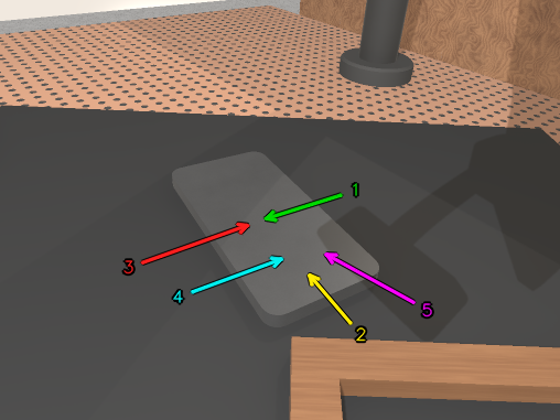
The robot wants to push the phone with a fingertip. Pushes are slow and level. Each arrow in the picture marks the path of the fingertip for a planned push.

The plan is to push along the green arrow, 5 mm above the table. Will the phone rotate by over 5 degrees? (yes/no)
no
